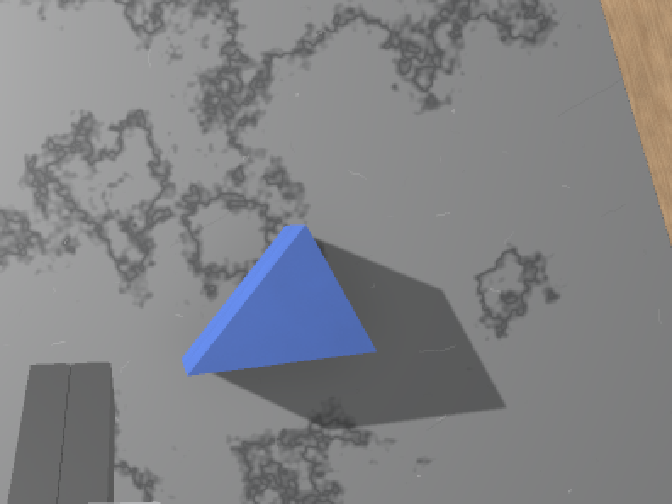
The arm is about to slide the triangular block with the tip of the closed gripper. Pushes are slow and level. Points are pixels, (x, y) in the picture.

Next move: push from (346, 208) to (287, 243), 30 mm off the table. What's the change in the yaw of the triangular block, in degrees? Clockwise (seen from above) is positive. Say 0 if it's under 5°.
-29
